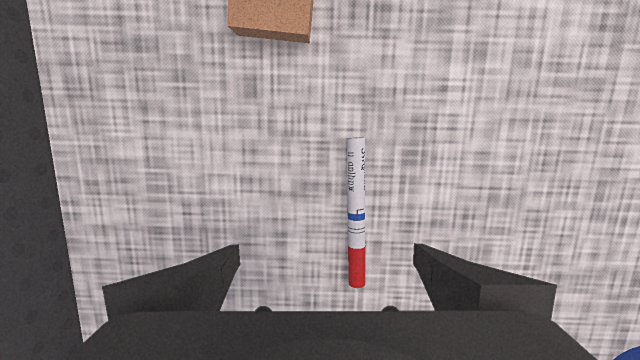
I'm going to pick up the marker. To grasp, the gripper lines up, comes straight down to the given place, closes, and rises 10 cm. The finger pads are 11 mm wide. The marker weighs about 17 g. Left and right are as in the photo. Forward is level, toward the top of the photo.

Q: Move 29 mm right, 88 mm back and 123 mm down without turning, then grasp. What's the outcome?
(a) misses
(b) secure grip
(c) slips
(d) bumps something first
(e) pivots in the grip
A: b
